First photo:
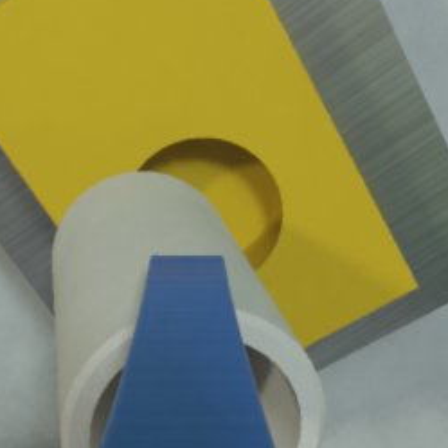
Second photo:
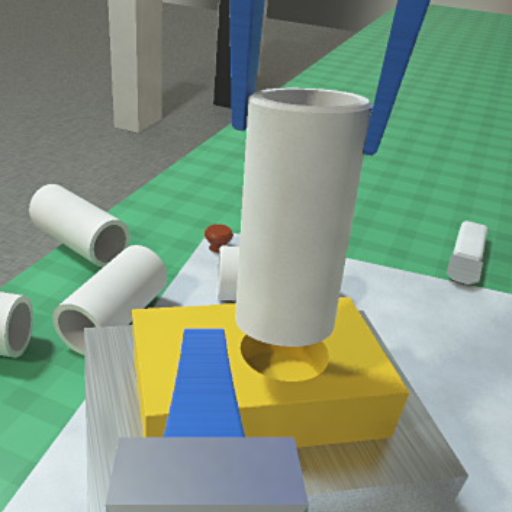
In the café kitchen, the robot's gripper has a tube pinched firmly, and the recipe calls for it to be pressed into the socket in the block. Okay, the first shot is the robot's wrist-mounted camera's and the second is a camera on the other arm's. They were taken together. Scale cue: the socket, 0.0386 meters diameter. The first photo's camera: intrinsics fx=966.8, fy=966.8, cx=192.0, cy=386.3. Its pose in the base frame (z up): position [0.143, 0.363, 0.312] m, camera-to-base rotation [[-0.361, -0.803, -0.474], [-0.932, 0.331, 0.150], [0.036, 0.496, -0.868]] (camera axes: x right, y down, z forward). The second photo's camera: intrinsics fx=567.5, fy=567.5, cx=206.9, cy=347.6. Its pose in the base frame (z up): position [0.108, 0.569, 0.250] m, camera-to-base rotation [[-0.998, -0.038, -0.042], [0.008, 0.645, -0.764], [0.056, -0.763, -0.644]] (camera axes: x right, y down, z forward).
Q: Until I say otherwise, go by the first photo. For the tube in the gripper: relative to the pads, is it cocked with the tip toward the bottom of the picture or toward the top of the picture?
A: Down
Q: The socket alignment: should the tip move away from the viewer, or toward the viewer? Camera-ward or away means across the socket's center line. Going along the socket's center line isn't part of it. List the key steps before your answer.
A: The first photo: tip at [141, 260], socket at [202, 217]
The second photo: tip at [284, 319], socket at [284, 350]
Let g be the gap along the axis, d the offset away from the first photo's camera, and s the offset to the right in the first photo
s ≈ -14.3 mm
In the first photo it looks 7.1 mm out along the axis: 0.34 g + 0.94 d + 0.08 s = 7.1
In the second photo it looks 11.7 mm out along the axis: 0.77 g - 0.06 d + 0.63 s = 11.7
Solving: g = 26.8 mm, d = -0.9 mm
=> Away
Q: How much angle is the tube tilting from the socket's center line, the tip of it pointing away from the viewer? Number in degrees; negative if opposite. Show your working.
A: If it were straight, the tube would be seen about 22° from end-on
It's seen about 19° from end-on
Its back end leans 22 - 19 = 3° toward the viewer, so its tip points away from the viewer
=> +3
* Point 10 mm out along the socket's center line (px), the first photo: [204, 232]
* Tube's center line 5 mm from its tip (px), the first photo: [143, 267]
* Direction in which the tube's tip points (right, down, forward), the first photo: [-0.14, -0.43, 0.89]
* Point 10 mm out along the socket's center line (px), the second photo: [287, 332]
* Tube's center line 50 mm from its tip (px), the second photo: [299, 191]
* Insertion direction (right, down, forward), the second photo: [-0.06, 0.76, 0.64]
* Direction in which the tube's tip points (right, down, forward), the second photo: [-0.03, 0.84, 0.54]
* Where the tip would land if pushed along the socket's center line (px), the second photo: [275, 371]
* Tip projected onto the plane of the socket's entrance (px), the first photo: [142, 217]
